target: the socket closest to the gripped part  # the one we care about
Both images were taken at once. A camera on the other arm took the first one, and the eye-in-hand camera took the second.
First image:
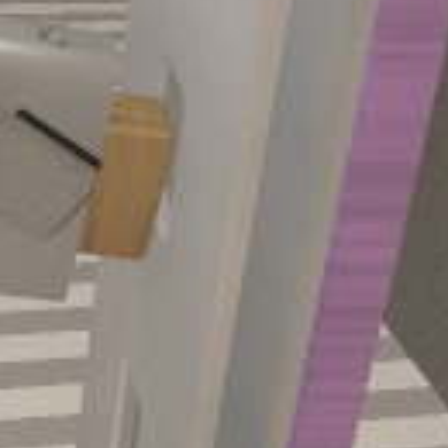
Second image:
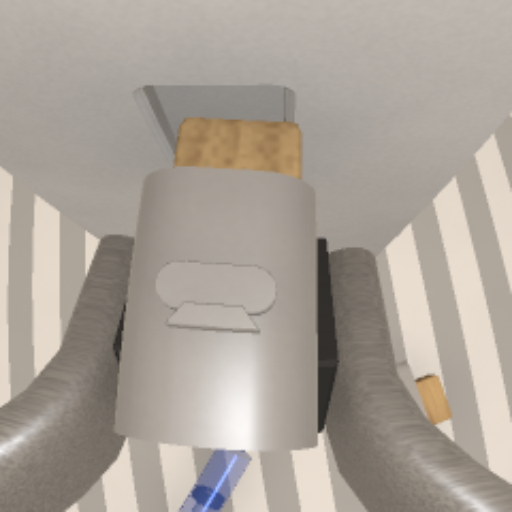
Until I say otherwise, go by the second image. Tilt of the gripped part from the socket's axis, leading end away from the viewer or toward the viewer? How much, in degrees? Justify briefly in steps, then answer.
If it were straight, the gripped part would be seen about 70° from end-on
It's seen about 65° from end-on
Its back end leans 70 - 65 = 5° toward the viewer, so its leading end points away from the viewer
Answer: away, 5°
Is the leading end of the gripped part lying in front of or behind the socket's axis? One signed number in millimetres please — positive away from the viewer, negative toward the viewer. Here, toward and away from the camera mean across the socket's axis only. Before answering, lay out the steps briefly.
The second image: leading end at (243, 165), socket at (223, 140)
The first image: leading end at (154, 179), socket at (164, 148)
Let g be the gap along the axis, d the offset away from the second image's camera, and s the offset to the right in the second image
s ≈ 2.7 mm
In the second image it looks 3.4 mm out along the axis: 0.92 g + 0.38 d - 0.01 s = 3.4
In the first image it looks 5.6 mm across the axis (down is positive): 0.83 d + 0.56 s = 5.6
Solving: g = 1.7 mm, d = 4.9 mm
Answer: 4.9
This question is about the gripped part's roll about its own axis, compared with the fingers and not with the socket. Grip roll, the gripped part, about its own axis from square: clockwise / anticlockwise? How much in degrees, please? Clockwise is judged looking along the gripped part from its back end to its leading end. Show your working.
Across its leading end, its midline runs from (194, 162) to (293, 167)
Square in the fingers, that would run from (194, 162) to (293, 167)
So it's rolled about 0°
Answer: 0°
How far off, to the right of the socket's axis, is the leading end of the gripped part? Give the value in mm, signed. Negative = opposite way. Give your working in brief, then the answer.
Leading end at (243, 165), socket at (223, 140)
Gap along the axis ≈ 1.7 mm
Pushed straight in, it lands at (243, 154)
Its miss has a component of 20.4 px to the right
Scale that way ≈ 7.45 px/mm
Offset = 20.4 / 7.45 = 2.7 mm
Answer: 2.7
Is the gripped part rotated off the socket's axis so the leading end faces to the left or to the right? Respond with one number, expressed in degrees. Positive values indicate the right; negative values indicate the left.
3
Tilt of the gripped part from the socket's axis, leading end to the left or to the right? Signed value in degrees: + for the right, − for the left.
3
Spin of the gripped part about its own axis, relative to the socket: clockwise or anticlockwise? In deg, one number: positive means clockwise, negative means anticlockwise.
2
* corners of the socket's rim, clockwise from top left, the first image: (163, 58), (184, 99), (164, 239), (146, 191)
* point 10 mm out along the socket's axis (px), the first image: (109, 147)
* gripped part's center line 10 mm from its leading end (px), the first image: (99, 172)
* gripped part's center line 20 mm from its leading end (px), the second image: (235, 309)
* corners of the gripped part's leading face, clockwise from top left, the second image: (182, 116), (298, 122), (289, 200), (203, 196)
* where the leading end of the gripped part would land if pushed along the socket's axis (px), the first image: (163, 179)
